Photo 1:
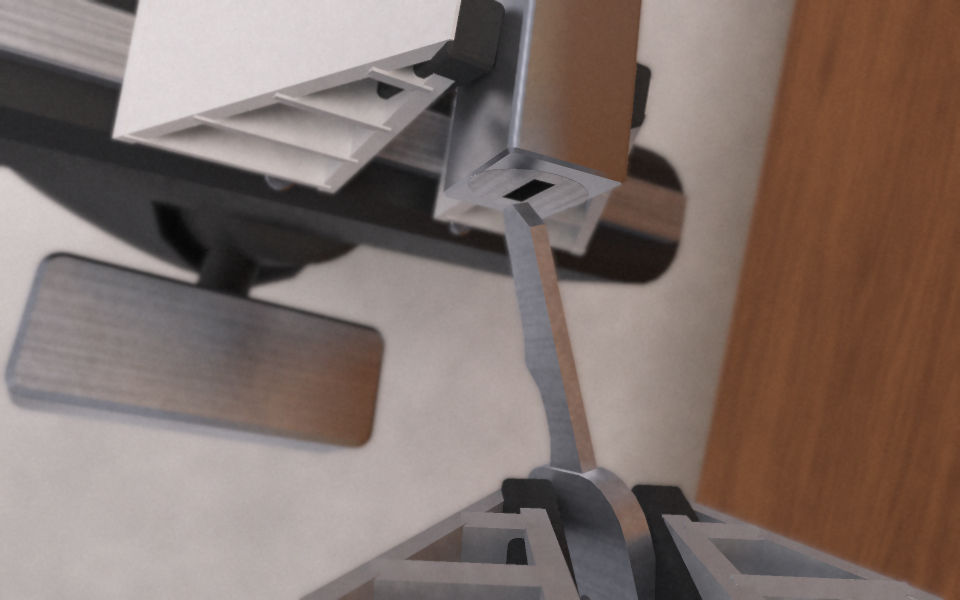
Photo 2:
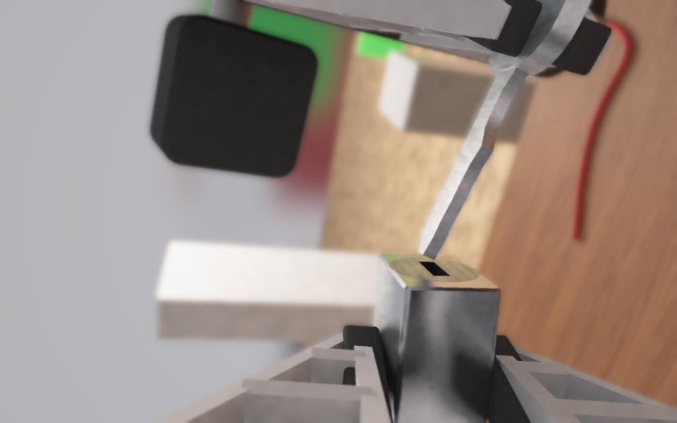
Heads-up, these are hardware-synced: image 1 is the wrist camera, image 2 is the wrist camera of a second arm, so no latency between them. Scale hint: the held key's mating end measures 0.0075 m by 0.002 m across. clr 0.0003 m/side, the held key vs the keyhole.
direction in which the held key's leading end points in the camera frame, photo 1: [-0.21, -0.98, 0.01]
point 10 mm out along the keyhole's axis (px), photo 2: (439, 203)
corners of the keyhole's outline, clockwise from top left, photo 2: (418, 261), (433, 262), (450, 276), (433, 276)
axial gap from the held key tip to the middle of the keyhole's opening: 2.0 mm
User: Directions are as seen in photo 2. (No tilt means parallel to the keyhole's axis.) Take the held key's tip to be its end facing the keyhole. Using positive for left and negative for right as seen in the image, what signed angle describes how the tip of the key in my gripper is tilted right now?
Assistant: 20°
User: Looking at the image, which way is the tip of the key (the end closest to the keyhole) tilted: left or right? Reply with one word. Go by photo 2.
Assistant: left
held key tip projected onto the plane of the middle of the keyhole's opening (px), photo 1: (517, 188)
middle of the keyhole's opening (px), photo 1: (527, 190)
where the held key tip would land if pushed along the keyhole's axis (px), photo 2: (425, 268)
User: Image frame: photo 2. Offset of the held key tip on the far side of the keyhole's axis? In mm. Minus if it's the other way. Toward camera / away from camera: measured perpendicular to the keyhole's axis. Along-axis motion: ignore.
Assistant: -0.4
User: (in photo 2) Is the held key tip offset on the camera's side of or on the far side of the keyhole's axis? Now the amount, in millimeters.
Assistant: camera's side, 0.4 mm
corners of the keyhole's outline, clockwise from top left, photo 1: (501, 196), (534, 178), (555, 184), (521, 201)
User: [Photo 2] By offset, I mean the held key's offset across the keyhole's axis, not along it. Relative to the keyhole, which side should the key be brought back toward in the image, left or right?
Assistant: Right
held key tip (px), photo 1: (515, 205)
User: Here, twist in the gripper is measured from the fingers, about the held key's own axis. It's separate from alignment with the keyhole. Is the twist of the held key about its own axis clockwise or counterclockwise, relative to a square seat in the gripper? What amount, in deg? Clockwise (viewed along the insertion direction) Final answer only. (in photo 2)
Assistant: clockwise, 23°
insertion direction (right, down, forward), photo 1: [0.12, -0.98, 0.16]
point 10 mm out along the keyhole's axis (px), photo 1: (517, 278)
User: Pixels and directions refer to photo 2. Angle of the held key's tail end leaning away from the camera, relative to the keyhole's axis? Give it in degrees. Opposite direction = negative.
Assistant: 6
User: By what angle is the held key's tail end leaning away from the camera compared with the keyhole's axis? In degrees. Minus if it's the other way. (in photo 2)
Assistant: 6
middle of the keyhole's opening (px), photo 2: (433, 268)
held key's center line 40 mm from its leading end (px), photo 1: (591, 562)
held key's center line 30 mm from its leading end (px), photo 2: (515, 68)
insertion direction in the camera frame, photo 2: [-0.06, 0.99, 0.15]
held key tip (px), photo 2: (426, 255)
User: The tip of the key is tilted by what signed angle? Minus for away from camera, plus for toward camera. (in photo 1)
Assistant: +10°
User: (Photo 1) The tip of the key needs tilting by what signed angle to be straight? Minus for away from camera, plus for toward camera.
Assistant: -10°
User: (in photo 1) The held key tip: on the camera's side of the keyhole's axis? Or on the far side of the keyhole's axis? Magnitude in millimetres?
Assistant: camera's side, 0.5 mm
